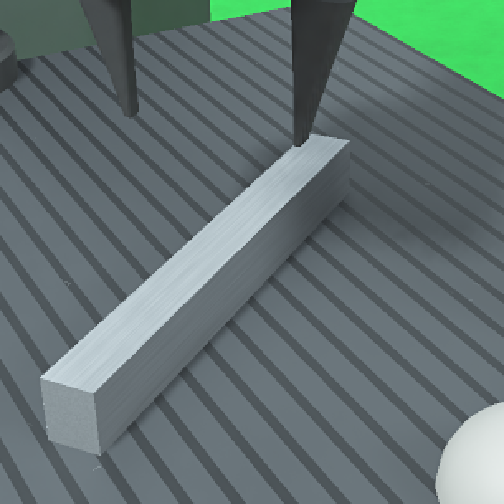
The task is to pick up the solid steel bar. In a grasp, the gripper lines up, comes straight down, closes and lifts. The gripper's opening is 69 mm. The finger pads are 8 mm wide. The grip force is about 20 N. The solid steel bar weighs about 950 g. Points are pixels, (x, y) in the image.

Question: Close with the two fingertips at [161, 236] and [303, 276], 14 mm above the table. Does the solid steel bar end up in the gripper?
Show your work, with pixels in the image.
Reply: Way in: clear.
The fingers overlap it by 12 mm from their tips.
Width at the pads: 21 mm
Once gripped, the pads press on it about 5° from head-on.
Weight: about 950 g
Center of mass: [219, 269], 10 mm horizontally from the middle of where it's gripped
The pads can hold that.
Answer: Yes.
